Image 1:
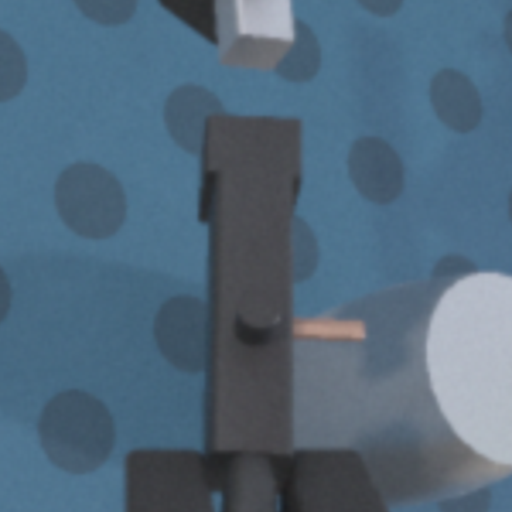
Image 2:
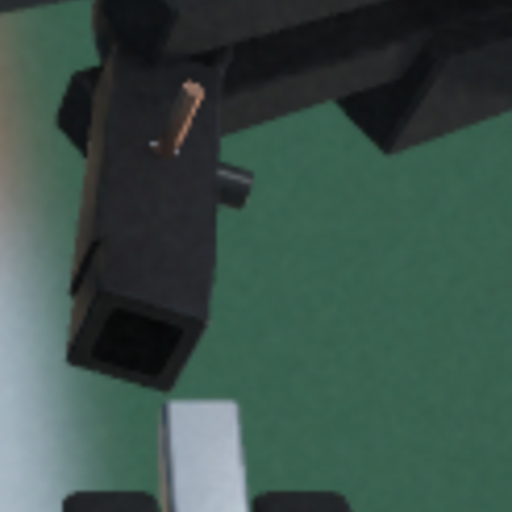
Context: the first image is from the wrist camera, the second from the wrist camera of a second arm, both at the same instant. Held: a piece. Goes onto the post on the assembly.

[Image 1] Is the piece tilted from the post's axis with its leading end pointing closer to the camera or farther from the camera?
Farther
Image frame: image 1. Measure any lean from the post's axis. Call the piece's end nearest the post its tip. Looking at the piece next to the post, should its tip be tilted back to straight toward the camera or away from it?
Its tip should be tilted back toward the camera.
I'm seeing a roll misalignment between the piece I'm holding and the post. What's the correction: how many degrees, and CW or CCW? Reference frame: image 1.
16° CW
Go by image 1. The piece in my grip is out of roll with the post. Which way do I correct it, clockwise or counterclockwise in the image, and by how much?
Clockwise, by 16°.
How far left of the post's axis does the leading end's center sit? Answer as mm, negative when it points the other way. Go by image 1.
+1.7
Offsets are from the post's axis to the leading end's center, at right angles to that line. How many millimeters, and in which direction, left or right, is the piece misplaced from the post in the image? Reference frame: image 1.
1.7 mm, left
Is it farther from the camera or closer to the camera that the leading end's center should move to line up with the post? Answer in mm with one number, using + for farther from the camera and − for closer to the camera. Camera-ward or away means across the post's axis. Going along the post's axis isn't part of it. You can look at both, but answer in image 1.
-5.0
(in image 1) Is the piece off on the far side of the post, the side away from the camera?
Yes
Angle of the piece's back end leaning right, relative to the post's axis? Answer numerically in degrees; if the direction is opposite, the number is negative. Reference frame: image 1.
-4
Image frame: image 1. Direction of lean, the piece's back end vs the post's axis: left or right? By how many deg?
Left, 4 degrees
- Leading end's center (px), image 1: (249, 142)
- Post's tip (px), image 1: (256, 52)
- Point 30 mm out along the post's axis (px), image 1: (277, 291)
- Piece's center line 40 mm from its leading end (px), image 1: (246, 453)
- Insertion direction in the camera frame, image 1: [-0.04, -0.96, 0.28]
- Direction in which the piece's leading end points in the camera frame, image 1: [0.06, -0.91, 0.41]
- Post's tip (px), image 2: (197, 424)
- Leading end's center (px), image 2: (136, 343)
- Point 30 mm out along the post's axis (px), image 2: (177, 186)
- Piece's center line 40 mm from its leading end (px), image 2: (157, 97)
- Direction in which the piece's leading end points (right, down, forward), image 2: [-0.11, 0.74, -0.67]
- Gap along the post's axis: 9.0 mm
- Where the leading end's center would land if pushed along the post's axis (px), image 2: (140, 420)
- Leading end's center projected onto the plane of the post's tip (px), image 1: (243, 75)
